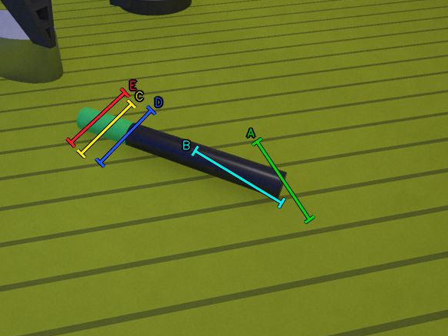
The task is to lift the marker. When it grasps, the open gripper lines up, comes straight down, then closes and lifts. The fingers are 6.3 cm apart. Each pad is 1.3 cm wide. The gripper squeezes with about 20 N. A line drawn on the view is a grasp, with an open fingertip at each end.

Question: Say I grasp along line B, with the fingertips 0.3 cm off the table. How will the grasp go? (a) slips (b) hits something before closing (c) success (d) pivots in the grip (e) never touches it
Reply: b
